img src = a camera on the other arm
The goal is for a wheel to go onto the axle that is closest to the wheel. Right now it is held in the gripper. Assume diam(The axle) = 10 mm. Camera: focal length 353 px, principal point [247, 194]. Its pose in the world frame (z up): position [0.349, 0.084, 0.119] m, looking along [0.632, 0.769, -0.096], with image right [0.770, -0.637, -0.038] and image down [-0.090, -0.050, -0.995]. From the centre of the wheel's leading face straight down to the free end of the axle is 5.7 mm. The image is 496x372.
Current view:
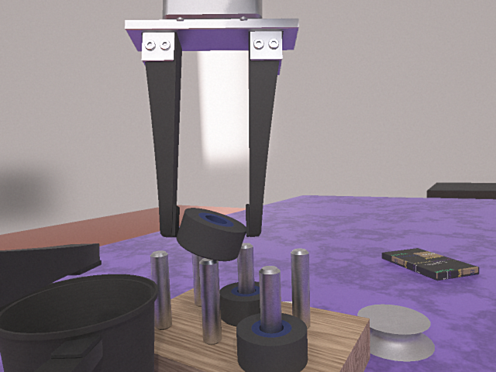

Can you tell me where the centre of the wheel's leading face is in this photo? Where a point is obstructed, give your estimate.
[207, 247]
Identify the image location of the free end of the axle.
[208, 259]
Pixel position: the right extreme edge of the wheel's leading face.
[237, 255]
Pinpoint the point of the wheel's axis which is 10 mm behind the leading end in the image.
[213, 229]
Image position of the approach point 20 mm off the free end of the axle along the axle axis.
[206, 221]
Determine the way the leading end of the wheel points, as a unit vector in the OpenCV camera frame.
[-0.31, 0.94, 0.15]
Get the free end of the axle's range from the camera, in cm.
18.7 cm
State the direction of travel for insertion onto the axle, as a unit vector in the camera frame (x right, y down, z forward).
[0.04, 0.99, 0.10]
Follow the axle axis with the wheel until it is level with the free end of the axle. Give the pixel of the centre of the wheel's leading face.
[207, 258]
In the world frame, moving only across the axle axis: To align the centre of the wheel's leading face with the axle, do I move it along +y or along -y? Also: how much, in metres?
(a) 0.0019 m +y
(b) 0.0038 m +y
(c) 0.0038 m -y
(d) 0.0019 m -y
d
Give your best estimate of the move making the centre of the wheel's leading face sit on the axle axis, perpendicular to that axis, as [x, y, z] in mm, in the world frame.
[-0.8, -1.9, 0.0]
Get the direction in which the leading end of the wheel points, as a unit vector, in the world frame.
[-0.23, 0.27, -0.94]
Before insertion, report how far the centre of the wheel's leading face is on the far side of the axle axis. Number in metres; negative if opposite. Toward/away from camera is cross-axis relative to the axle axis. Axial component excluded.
0.0020
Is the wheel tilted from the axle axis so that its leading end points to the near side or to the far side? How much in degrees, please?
far side, 6°
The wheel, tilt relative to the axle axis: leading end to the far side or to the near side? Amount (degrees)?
far side, 6°
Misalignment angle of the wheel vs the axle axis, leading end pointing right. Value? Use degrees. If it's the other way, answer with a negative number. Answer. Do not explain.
-20
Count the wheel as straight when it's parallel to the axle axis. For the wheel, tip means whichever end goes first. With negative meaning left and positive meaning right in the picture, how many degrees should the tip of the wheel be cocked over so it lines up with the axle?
20°
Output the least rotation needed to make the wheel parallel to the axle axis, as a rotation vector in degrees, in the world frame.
[-16, -13, 0]
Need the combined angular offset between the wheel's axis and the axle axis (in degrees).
21°
